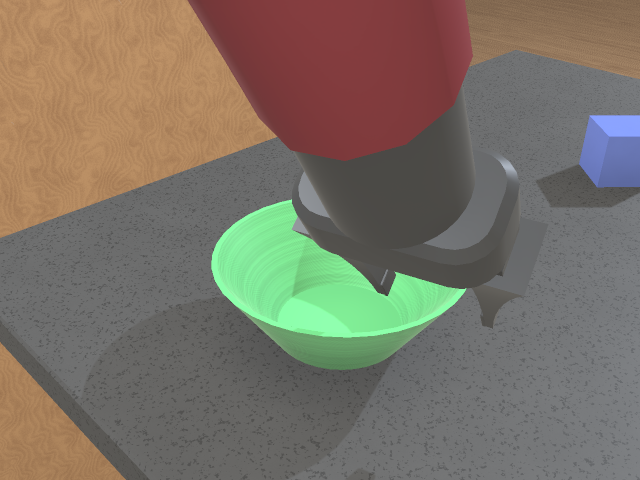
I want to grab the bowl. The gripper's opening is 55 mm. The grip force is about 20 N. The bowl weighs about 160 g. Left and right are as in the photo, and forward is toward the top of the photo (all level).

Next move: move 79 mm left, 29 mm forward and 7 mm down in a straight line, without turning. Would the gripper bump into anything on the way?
Yes.
